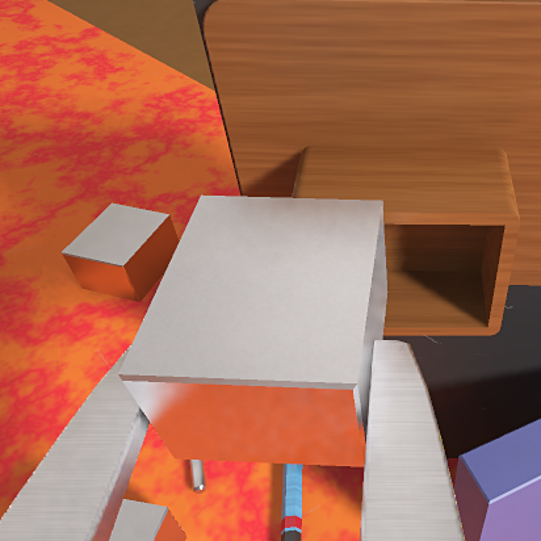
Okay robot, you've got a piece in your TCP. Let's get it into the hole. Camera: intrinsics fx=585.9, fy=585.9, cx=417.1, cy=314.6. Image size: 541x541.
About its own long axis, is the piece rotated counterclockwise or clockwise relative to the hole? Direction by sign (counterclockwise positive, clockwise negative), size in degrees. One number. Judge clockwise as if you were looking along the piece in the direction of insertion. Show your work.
Across its leading end, its midline runs from (222, 242) to (382, 247)
Matched to the hole, that would run from (221, 241) to (382, 249)
So it's rolled about 1° counterclockwise
So: 1
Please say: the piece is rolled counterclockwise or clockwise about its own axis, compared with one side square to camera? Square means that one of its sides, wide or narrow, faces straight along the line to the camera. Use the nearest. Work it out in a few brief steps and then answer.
Across its leading end, its midline runs from (222, 242) to (382, 247)
Square to the camera, that would run from (219, 222) to (379, 266)
So it's rolled about 19° counterclockwise
So: counterclockwise
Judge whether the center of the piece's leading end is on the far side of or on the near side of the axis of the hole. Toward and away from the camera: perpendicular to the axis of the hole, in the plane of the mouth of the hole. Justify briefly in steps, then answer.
Leading end at (301, 245), hole at (403, 280)
Gap along the axis ≈ 1.5 mm
Pushed straight in, it lands at (302, 240)
Its miss has a component of 29.7 px to the near side
Scale that way ≈ 3.11 px/mm
Offset = 29.7 / 3.11 = 9.5 mm
So: near side
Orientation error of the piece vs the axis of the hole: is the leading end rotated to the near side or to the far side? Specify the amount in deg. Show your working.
If it were straight, the piece would be seen about 42° from end-on
It's seen about 44° from end-on
Its rear end leans 44 - 42 = 2° to the far side, so its leading end points to the near side
So: near side, 2°
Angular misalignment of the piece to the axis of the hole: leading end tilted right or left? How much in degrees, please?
right, 3°
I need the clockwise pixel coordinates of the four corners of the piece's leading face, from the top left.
(206, 195), (379, 201), (384, 288), (235, 283)
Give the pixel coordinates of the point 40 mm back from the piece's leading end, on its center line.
(263, 394)
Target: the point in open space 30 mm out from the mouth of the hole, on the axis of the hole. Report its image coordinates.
(403, 380)
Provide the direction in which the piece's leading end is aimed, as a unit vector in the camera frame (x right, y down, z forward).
[0.05, -0.76, 0.65]
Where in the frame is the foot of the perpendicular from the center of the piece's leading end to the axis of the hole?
(403, 284)
